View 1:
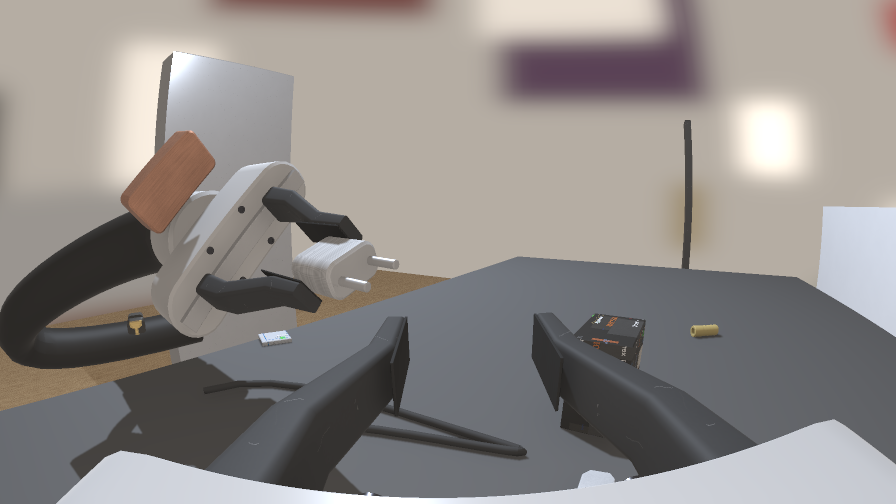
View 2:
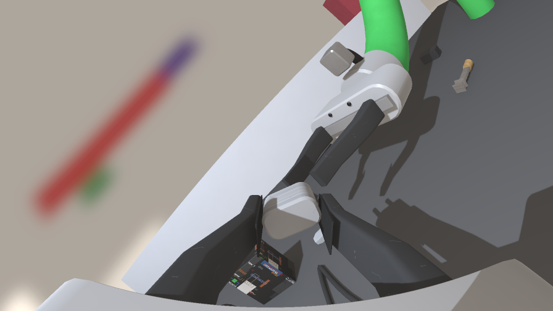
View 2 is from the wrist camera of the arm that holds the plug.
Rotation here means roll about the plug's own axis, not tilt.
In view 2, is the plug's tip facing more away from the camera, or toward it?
away

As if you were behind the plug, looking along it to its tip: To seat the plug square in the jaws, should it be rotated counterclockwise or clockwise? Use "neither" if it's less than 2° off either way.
clockwise

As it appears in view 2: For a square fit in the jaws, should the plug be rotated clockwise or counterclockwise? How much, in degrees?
24.1° clockwise

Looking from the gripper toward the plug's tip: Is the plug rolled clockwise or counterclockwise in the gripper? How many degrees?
24.1° counterclockwise

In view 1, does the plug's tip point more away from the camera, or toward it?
toward
